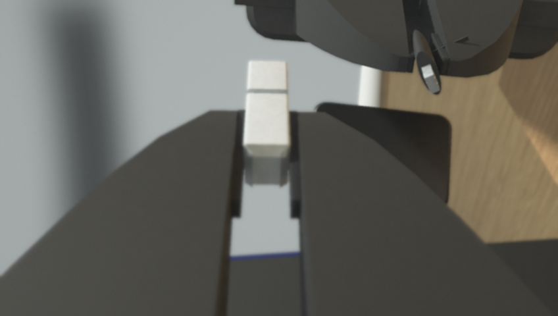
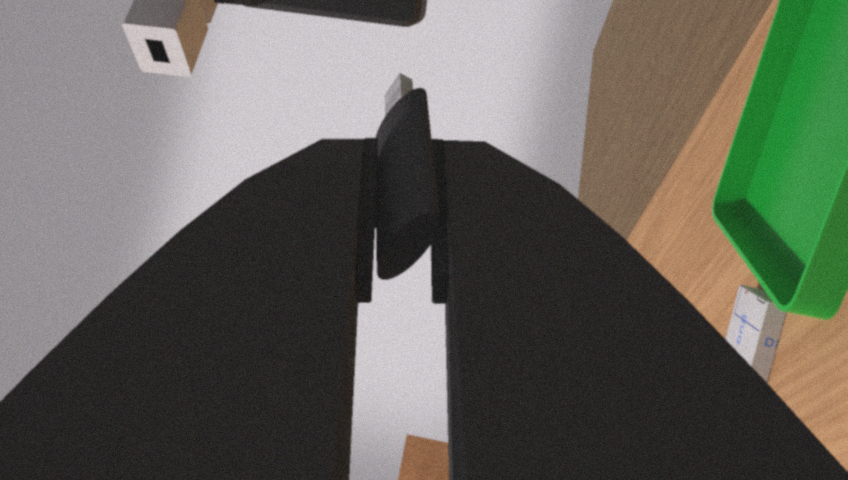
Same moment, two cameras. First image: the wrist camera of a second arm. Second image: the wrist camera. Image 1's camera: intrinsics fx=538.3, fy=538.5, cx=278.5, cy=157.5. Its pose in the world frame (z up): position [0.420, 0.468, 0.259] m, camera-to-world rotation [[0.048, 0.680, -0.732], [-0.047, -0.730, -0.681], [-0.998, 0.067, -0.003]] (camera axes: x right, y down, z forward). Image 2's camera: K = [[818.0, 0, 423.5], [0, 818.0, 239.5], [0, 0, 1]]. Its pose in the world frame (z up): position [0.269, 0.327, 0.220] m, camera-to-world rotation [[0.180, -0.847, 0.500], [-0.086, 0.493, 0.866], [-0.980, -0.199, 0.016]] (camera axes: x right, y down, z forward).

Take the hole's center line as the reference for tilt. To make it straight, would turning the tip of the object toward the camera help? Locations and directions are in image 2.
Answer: Yes
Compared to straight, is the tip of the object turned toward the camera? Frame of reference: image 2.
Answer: No
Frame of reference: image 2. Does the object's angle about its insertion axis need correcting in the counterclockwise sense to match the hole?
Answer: Yes.
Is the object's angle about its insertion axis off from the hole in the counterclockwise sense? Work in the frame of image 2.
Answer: No.
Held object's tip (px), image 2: (398, 86)
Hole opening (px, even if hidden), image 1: (268, 81)
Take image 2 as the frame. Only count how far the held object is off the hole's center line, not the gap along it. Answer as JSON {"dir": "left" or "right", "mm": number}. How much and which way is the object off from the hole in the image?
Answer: {"dir": "right", "mm": 30}
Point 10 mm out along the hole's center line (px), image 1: (268, 52)
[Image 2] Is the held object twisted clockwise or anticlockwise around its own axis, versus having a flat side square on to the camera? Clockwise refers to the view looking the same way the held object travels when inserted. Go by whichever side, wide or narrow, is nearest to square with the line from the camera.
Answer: Clockwise
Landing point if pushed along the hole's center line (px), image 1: (435, 92)
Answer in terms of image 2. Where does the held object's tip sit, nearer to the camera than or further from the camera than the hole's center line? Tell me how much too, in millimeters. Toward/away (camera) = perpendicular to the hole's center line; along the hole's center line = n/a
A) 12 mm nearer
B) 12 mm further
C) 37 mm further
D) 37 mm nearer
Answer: A
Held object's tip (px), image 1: (432, 84)
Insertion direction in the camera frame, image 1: [0.01, 0.68, -0.73]
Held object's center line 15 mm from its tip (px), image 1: (426, 64)
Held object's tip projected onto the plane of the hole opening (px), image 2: (401, 69)
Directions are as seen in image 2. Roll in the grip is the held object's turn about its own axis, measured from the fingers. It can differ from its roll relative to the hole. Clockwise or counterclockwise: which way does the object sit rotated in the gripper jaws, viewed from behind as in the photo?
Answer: Clockwise
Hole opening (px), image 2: (157, 51)
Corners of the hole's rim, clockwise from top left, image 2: (144, 38), (162, 40), (170, 63), (153, 61)
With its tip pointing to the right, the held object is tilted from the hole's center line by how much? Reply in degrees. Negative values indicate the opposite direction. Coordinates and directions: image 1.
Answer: -6
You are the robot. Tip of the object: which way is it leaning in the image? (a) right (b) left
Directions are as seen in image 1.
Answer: b
